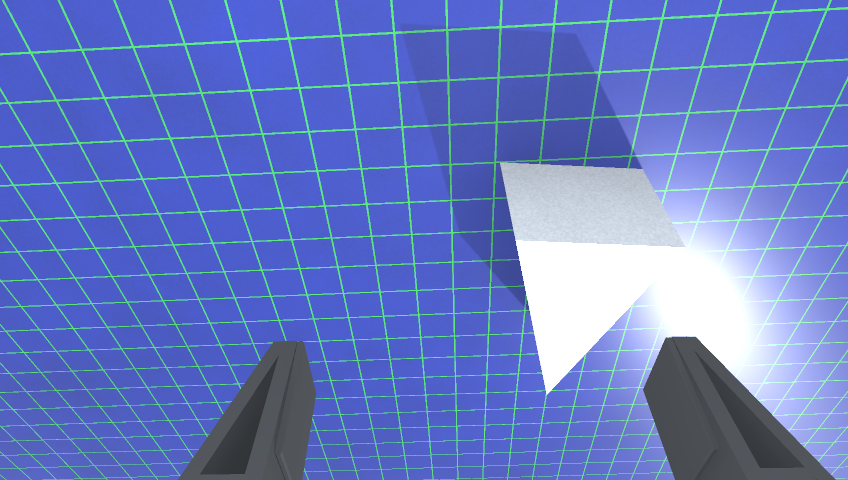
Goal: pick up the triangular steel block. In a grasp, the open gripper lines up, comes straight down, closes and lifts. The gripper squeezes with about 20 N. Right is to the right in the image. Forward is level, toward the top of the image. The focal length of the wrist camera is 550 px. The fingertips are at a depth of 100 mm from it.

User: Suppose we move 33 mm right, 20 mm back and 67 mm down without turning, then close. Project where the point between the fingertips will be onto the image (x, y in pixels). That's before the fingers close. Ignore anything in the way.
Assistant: (569, 219)

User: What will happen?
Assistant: It's held firmly, and lifts cleanly.
